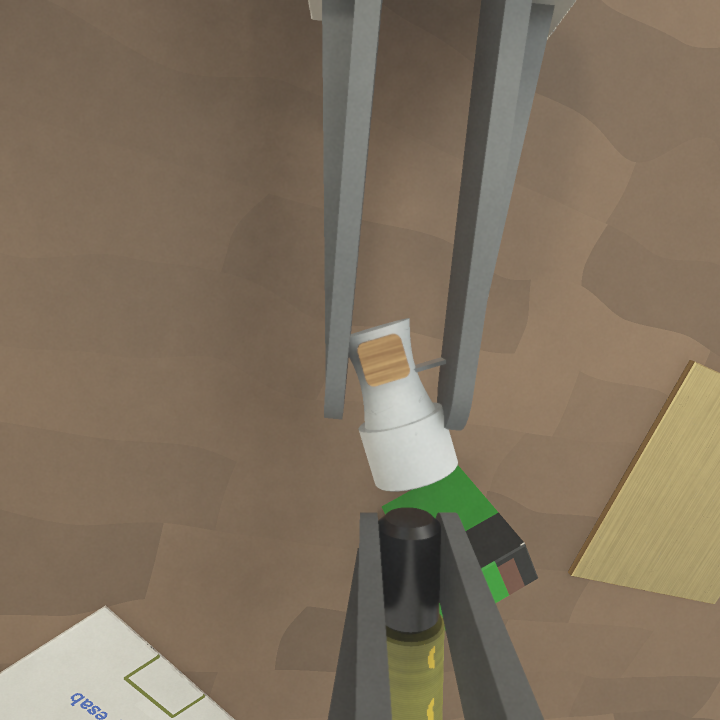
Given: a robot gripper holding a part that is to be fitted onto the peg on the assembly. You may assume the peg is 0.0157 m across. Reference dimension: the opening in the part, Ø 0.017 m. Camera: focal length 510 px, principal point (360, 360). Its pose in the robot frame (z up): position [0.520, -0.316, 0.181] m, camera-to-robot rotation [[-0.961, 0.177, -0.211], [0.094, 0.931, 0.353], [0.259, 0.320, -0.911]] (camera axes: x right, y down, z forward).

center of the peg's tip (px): (409, 517)
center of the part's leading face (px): (416, 472)
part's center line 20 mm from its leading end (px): (394, 398)
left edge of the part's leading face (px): (375, 482)
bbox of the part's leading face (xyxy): [375, 455, 458, 491]
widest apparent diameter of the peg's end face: 48 px
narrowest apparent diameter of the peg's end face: 20 px
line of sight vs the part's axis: 71 deg
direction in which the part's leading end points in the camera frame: [0.29, 0.95, 0.09]
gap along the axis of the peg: 10 mm
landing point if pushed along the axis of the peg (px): (415, 509)
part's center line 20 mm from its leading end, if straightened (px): (417, 395)
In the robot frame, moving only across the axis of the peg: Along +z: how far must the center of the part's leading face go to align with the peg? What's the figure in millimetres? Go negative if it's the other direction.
4
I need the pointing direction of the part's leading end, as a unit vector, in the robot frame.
[-0.13, 0.95, 0.29]
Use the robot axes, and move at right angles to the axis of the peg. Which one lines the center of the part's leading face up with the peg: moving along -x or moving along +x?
+x
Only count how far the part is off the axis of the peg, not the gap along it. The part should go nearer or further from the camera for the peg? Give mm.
Nearer, 5 mm.
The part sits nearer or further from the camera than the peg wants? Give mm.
Further, 5 mm.
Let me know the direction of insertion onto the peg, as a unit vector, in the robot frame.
[0.15, 0.97, 0.20]
